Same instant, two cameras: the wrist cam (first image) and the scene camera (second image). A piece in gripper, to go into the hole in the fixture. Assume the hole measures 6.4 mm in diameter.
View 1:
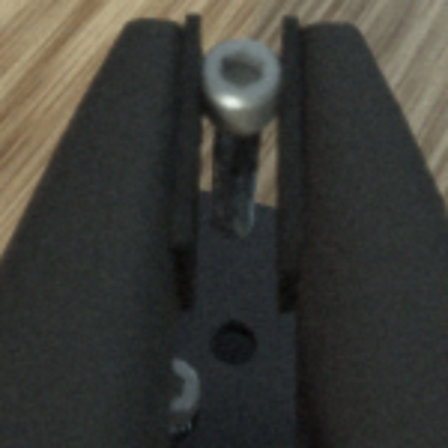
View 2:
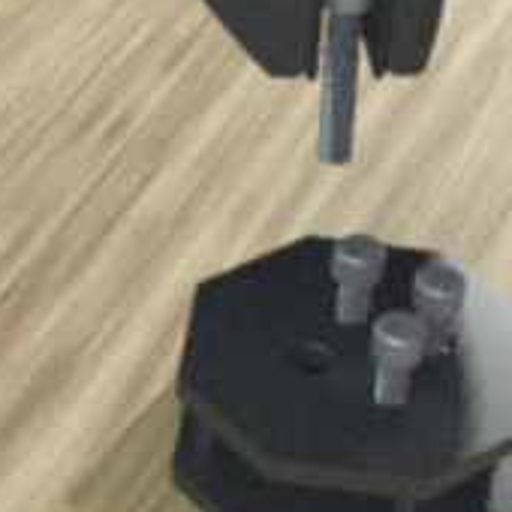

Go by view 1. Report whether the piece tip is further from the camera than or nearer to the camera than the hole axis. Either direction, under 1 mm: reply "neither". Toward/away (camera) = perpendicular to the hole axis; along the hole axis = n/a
neither
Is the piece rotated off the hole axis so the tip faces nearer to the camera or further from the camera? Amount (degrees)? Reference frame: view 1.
Further, 1 degree
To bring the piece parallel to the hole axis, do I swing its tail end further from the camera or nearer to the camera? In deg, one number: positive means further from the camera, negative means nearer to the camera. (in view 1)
1
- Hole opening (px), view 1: (232, 342)
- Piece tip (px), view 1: (231, 222)
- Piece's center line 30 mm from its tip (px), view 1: (241, 69)
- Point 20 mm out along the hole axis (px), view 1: (233, 284)
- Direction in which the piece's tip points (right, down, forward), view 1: [-0.03, 0.55, 0.83]
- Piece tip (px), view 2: (334, 157)
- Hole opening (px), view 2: (311, 358)
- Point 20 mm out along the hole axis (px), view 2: (322, 252)
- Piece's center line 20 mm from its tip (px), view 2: (343, 33)
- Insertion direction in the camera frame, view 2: [-0.07, 0.73, 0.68]
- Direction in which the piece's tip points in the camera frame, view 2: [-0.04, 0.75, 0.66]
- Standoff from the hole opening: 36.8 mm
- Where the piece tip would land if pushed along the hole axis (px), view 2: (313, 358)
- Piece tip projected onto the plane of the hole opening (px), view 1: (230, 342)
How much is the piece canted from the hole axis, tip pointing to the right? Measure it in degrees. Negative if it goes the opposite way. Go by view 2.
2
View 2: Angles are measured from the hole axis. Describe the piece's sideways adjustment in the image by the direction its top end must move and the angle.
Right, 2°
